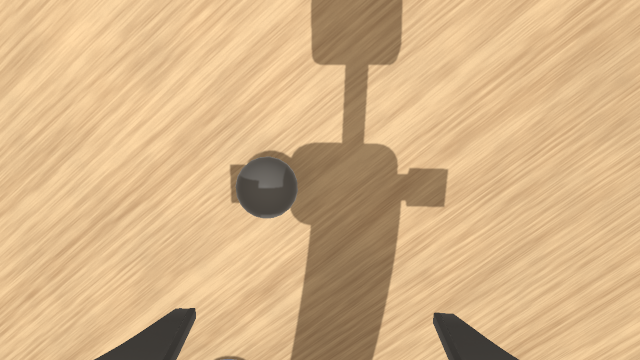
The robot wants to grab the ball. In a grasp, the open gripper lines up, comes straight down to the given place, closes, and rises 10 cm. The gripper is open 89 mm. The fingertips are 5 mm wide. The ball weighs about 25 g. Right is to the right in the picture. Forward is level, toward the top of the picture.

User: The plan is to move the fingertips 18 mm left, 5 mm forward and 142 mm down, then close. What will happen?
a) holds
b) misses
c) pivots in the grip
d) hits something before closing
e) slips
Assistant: a

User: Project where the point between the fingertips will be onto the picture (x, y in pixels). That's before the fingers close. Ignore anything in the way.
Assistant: [291, 190]

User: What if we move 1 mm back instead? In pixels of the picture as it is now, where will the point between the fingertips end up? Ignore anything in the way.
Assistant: [314, 318]

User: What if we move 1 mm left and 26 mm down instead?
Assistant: [313, 280]
